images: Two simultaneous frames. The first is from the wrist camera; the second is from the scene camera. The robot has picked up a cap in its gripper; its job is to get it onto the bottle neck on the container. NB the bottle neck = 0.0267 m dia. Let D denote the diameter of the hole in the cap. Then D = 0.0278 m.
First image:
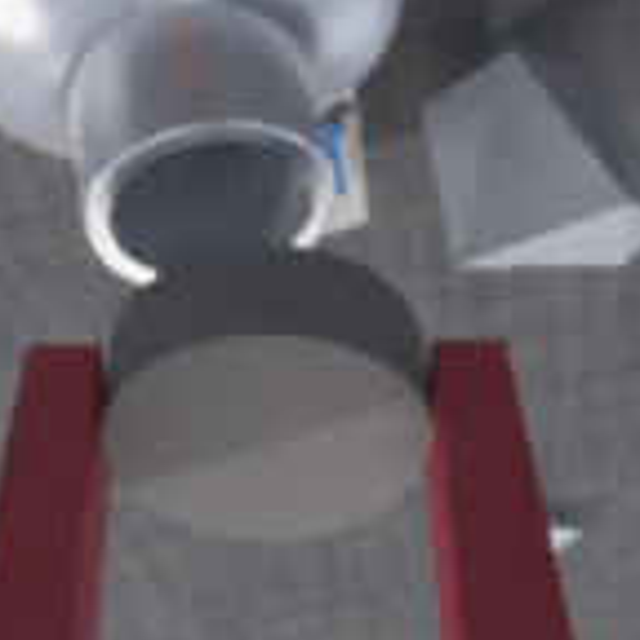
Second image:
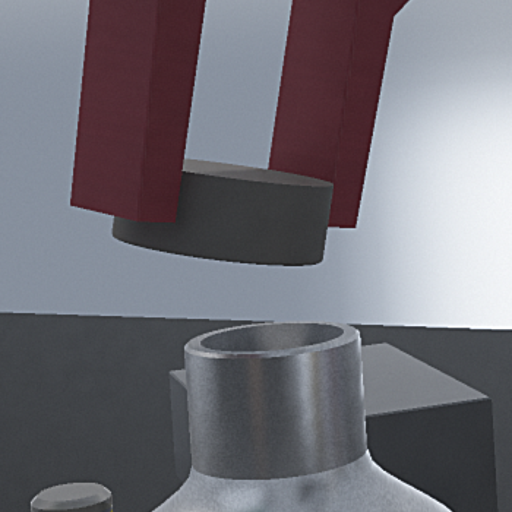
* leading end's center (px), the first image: (266, 355)
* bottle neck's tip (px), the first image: (211, 214)
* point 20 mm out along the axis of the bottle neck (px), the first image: (241, 370)
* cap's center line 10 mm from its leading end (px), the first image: (267, 430)
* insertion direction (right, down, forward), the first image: [-0.16, -0.80, 0.57]
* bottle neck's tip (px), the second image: (272, 336)
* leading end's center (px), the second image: (218, 248)
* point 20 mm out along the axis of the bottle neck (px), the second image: (264, 207)
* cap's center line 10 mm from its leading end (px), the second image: (227, 183)
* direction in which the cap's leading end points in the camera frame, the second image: [-0.14, 0.99, 0.02]
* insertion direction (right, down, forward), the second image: [0.05, 1.00, 0.08]
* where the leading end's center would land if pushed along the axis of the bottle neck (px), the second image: (224, 337)
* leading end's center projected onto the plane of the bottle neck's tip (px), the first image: (245, 251)
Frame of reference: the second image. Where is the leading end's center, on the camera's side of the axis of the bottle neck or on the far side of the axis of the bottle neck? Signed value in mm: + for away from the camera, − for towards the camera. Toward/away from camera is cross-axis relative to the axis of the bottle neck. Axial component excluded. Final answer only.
3
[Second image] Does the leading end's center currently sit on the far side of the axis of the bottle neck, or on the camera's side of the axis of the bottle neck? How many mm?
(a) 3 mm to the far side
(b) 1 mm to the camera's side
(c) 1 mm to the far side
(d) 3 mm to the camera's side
a
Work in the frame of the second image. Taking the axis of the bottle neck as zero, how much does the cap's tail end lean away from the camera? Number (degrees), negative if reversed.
1
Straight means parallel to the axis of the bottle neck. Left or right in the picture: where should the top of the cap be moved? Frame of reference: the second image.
Left
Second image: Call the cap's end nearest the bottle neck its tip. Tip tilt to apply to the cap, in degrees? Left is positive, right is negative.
-12°
